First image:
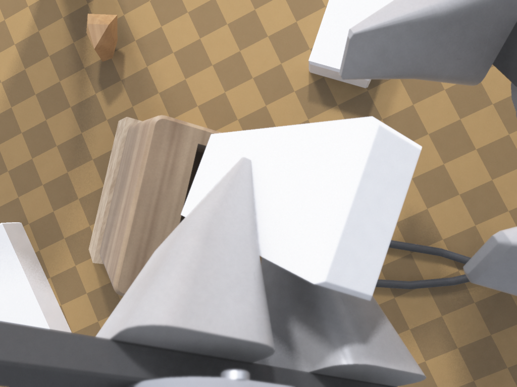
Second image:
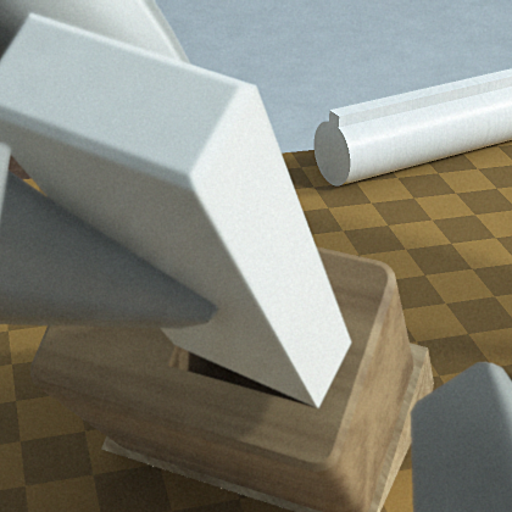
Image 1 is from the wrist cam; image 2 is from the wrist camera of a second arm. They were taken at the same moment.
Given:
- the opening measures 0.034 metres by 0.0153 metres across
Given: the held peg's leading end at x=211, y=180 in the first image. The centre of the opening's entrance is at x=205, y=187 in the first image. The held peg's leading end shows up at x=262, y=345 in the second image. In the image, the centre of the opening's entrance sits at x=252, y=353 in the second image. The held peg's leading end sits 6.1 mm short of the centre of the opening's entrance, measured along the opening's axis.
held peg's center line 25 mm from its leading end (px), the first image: x=236, y=185
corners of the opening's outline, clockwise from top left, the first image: x=198, y=143, x=231, y=152, x=213, y=230, x=179, y=224
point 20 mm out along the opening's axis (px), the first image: x=223, y=192
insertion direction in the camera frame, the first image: [-0.45, -0.10, 0.89]
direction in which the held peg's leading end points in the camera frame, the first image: [-0.45, -0.10, 0.89]
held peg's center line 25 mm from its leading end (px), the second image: x=233, y=299
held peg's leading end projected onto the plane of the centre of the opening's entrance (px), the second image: x=268, y=355
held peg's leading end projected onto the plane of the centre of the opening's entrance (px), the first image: x=206, y=179

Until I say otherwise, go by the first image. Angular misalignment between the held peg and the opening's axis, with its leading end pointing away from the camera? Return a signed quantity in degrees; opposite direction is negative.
0

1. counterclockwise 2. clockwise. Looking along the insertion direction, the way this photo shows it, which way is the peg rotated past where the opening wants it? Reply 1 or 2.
2

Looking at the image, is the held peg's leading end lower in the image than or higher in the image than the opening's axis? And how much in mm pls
3.5 mm higher

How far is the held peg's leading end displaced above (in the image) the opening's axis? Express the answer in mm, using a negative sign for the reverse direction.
+3.5

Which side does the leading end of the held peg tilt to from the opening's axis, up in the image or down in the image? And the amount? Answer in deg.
0°
